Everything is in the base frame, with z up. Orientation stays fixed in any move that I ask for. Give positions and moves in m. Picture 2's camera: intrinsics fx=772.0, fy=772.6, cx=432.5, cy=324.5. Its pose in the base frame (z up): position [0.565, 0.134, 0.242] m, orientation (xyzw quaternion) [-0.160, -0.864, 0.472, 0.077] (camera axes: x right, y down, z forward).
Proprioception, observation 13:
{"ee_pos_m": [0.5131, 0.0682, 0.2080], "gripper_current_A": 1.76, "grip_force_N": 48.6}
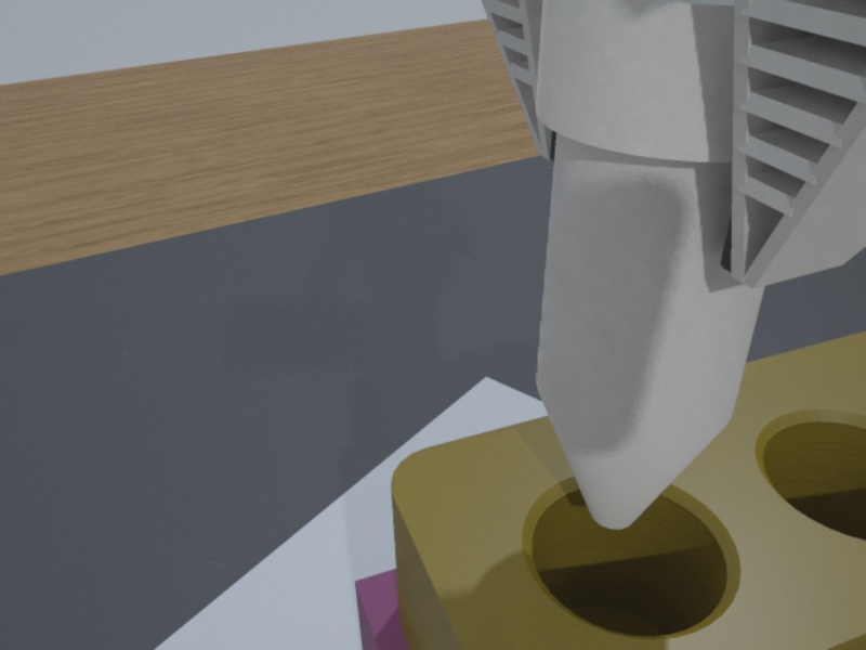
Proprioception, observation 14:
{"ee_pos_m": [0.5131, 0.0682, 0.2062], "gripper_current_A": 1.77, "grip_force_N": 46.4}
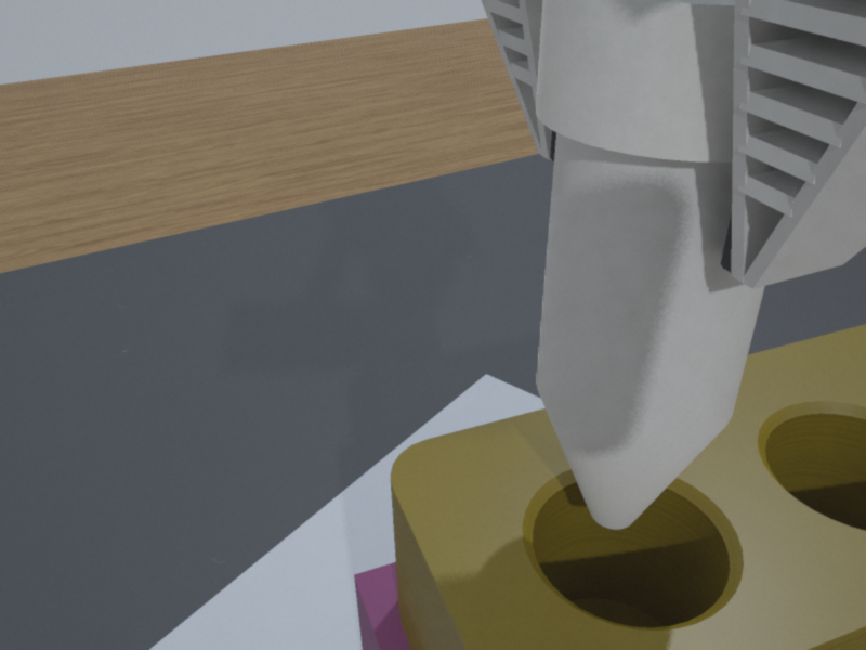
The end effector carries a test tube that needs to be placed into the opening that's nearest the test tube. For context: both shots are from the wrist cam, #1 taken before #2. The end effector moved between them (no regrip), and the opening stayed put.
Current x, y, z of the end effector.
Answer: [0.5131, 0.0682, 0.2062]
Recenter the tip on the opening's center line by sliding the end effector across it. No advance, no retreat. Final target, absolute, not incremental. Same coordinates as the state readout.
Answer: [0.5122, 0.0717, 0.2062]
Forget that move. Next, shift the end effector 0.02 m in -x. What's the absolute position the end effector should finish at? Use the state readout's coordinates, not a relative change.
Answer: [0.4931, 0.0682, 0.2062]
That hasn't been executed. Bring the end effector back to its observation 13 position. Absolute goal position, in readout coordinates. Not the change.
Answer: [0.5131, 0.0682, 0.2080]
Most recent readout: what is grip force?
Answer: 46.4 N
